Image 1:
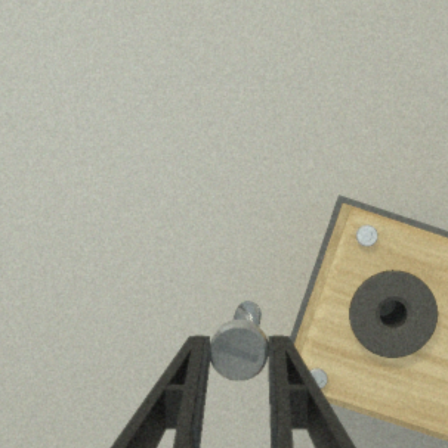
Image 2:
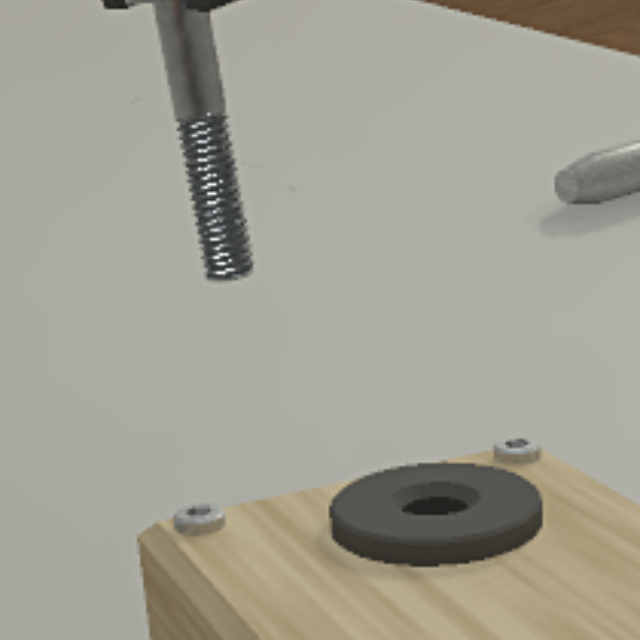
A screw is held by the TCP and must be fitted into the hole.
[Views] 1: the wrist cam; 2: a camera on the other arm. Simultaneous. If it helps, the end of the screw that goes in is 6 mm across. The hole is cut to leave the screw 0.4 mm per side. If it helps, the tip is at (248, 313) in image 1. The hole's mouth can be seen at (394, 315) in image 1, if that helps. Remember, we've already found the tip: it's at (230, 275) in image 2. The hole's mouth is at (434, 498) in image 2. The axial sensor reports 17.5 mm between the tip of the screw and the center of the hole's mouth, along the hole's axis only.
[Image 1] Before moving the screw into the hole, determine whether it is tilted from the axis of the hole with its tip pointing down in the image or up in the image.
up
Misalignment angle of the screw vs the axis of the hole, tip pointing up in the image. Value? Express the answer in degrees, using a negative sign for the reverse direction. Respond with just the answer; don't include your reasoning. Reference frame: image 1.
+4
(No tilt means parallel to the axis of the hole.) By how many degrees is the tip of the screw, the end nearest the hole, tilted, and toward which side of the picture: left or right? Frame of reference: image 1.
3° to the right
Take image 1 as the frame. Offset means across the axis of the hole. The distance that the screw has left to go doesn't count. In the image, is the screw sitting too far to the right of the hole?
No
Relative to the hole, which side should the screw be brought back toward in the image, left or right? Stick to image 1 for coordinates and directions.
Right
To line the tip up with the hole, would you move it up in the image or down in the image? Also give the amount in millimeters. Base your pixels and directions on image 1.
3.1 mm down
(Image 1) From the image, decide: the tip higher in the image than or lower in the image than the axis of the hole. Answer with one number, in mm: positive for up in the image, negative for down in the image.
+3.1
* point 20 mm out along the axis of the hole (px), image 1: (406, 328)
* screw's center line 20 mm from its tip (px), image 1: (243, 334)
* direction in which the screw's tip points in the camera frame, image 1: [0.05, -0.22, 0.97]
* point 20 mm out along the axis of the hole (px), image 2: (426, 305)
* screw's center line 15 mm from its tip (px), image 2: (206, 143)
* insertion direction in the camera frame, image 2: [0.07, 0.92, 0.39]
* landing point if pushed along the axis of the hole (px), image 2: (244, 420)
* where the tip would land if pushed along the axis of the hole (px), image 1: (249, 302)
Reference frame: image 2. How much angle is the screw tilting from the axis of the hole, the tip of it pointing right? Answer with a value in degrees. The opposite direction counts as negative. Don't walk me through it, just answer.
+5
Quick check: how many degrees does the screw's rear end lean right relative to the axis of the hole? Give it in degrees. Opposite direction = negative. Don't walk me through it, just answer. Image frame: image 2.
-5
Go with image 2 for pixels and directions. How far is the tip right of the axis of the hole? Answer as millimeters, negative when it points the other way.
-20.1
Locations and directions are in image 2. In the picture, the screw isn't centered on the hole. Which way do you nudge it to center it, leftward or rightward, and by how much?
Rightward, 20.1 mm
